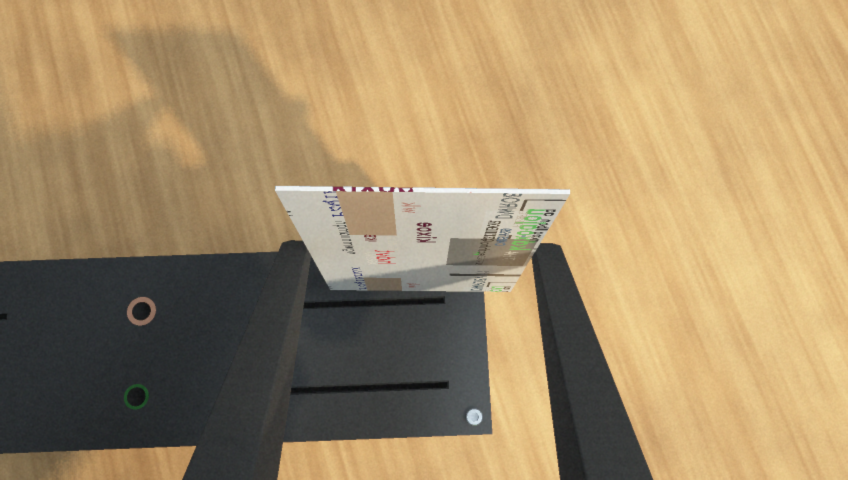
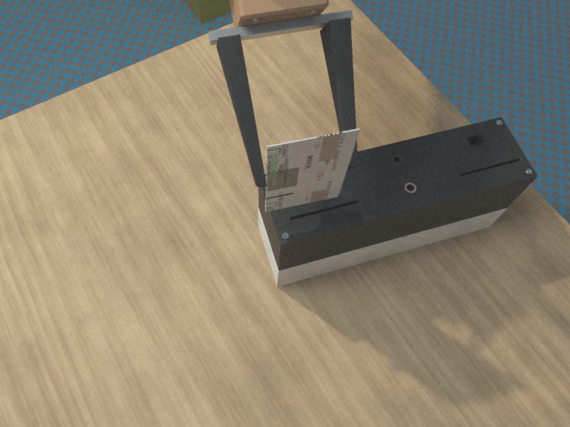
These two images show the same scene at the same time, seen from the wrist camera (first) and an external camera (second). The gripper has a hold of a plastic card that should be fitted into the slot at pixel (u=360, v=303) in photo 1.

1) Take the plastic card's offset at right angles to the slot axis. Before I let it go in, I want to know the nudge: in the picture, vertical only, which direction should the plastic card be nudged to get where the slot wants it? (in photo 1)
Down
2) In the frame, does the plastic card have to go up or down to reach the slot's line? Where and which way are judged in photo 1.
It has to go down in the frame.
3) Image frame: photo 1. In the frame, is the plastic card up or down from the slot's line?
It's up from the line in the frame.
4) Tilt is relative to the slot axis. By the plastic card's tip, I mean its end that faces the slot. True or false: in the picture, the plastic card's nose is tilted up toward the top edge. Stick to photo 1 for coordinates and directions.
False
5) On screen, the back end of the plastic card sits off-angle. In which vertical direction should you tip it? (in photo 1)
Down
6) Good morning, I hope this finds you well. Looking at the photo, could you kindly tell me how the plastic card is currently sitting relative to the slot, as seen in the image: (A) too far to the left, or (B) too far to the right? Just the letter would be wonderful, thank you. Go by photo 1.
B
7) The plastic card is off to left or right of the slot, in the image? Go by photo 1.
Right
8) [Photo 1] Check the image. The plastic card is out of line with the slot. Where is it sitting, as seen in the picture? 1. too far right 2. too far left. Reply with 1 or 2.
1
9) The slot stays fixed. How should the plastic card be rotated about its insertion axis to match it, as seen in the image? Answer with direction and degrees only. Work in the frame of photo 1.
counterclockwise 3 degrees
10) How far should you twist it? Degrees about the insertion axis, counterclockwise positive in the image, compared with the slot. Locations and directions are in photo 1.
+3
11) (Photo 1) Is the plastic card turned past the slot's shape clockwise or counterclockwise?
clockwise
